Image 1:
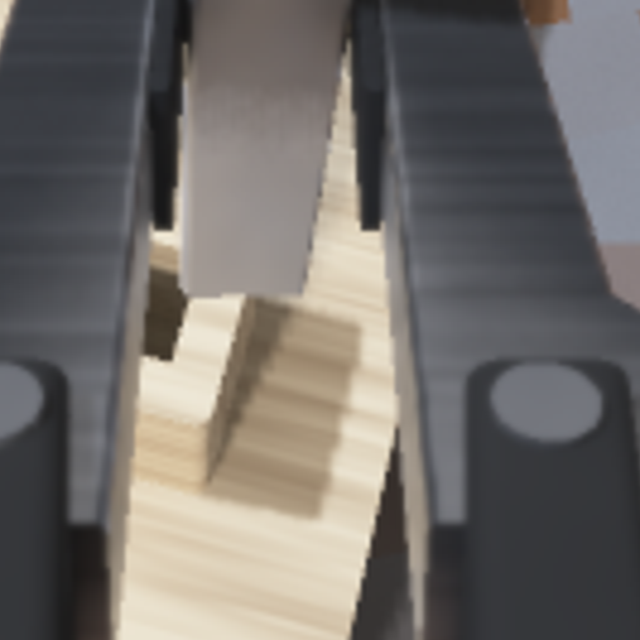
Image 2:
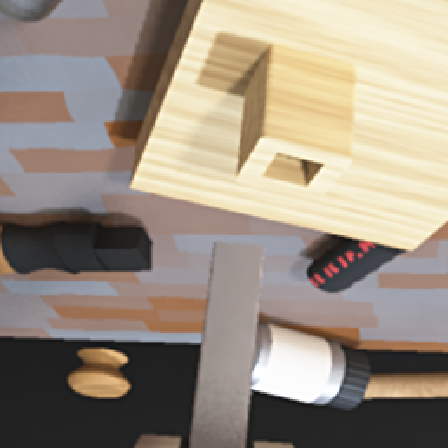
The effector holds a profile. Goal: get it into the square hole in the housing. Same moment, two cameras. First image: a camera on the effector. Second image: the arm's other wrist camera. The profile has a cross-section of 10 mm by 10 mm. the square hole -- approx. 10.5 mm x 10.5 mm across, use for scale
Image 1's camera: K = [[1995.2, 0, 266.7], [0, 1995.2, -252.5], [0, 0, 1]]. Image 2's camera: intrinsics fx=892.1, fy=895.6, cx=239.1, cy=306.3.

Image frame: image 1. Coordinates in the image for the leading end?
(242, 237)
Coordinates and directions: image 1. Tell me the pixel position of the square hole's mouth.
(132, 293)
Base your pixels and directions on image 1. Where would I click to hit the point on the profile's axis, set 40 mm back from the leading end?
(263, 7)
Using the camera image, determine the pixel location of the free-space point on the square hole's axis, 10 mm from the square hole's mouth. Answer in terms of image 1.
(129, 253)
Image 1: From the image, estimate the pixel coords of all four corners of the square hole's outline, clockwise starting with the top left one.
(94, 225), (203, 254), (171, 363), (59, 332)
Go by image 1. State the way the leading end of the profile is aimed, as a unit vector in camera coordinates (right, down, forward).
[-0.04, 0.58, 0.82]
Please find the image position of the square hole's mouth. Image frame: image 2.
(292, 170)
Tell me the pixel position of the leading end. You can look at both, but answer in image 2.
(238, 254)
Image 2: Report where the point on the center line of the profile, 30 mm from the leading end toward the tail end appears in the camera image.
(223, 399)
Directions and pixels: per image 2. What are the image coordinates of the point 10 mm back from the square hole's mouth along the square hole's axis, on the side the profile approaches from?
(289, 212)
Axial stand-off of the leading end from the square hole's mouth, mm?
22 mm
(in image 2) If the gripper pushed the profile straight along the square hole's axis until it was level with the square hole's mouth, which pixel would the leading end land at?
(248, 157)
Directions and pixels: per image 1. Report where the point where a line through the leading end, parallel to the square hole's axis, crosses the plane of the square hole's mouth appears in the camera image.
(236, 329)
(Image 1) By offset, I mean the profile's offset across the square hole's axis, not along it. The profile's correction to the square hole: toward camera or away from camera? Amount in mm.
Away from camera, 3 mm.
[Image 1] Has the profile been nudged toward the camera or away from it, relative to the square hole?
Toward it
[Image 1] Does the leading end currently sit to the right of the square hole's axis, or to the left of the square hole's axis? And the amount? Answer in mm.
right, 10 mm
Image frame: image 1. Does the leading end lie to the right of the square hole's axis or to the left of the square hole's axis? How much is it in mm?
right, 10 mm
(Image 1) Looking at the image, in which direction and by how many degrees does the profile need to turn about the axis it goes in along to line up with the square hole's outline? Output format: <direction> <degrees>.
clockwise 16.1
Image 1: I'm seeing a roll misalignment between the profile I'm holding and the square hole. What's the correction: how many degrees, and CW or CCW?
16.1° CW
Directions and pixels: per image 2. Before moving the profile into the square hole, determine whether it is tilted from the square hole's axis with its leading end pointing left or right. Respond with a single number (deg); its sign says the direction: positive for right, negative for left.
0.6
